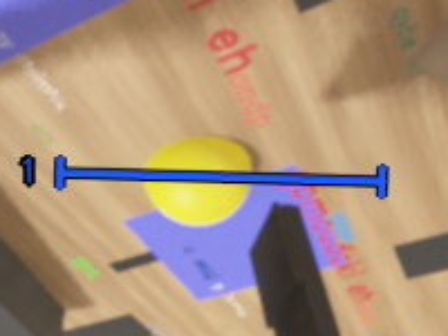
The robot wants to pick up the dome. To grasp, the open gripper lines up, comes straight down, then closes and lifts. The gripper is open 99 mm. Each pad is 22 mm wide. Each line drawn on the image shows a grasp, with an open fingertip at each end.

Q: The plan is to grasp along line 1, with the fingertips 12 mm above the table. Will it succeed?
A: No.
